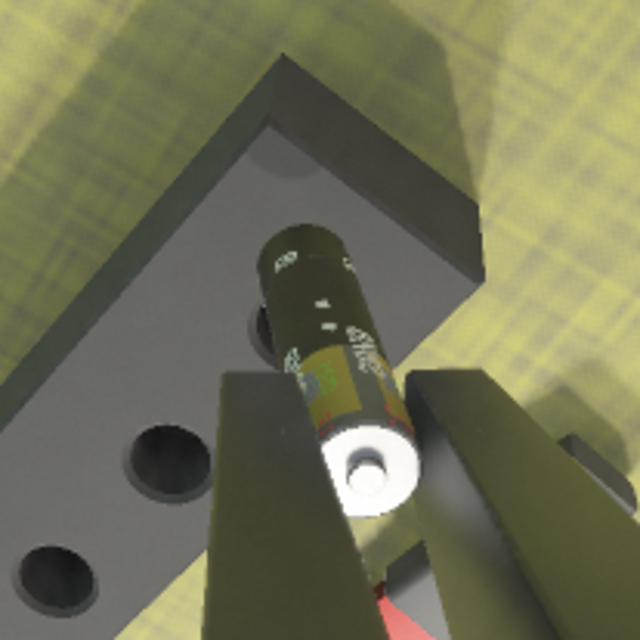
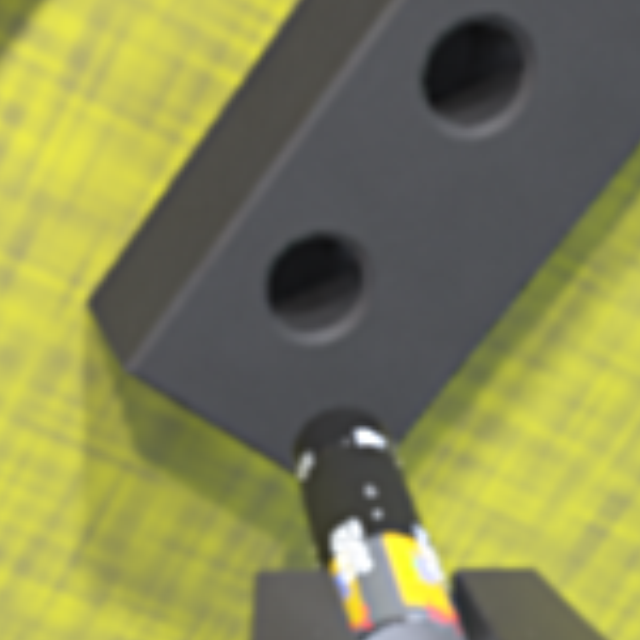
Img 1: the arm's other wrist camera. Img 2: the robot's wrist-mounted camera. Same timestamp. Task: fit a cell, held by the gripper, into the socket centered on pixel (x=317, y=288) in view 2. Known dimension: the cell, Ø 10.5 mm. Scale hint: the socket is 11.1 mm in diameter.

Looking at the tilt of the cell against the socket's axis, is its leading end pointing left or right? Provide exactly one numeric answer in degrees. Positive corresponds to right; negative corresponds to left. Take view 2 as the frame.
11
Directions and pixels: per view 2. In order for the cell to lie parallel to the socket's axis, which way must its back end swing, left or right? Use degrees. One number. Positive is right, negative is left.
11
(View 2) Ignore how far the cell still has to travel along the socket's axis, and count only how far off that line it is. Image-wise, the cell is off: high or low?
Low
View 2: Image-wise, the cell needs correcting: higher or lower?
Higher
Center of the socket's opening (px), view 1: (299, 329)
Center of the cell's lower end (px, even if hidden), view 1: (302, 264)
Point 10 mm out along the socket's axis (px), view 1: (294, 367)
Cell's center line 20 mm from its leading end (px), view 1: (327, 346)
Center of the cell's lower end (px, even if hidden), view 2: (341, 450)
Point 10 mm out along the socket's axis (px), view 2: (346, 318)
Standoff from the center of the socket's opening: 0.0115 m
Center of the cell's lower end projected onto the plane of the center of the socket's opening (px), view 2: (309, 409)
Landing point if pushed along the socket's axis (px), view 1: (308, 224)
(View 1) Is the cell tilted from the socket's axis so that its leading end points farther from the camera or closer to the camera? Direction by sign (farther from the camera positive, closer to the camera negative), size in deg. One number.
1
